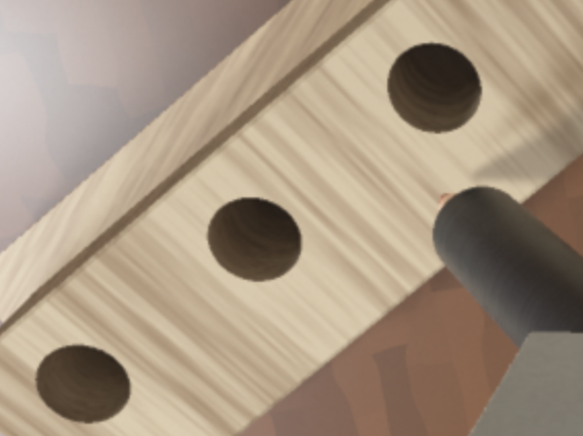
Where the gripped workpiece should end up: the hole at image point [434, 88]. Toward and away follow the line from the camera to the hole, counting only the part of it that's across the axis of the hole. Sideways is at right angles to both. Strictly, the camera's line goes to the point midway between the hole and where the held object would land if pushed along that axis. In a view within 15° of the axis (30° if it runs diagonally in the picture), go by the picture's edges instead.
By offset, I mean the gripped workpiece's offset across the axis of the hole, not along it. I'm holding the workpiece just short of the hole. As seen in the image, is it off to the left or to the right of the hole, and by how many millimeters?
To the right, 5.7 mm
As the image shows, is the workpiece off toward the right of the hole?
Yes
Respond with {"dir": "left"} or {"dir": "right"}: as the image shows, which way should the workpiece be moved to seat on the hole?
{"dir": "left"}
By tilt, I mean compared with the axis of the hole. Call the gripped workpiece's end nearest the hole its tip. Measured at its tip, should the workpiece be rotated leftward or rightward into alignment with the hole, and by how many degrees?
Rightward, 18°
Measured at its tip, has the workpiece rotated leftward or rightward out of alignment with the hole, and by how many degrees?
Leftward, 18°
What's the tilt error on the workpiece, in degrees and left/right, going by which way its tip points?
18° left
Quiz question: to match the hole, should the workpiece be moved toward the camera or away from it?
Toward it
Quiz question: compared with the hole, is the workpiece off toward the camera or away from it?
Away from it
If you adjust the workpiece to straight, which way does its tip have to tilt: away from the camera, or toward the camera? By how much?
Toward the camera, 7 degrees
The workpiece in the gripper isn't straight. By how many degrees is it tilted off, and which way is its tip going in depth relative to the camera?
7°, tip away from the camera
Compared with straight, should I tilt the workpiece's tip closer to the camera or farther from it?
Closer to the camera.
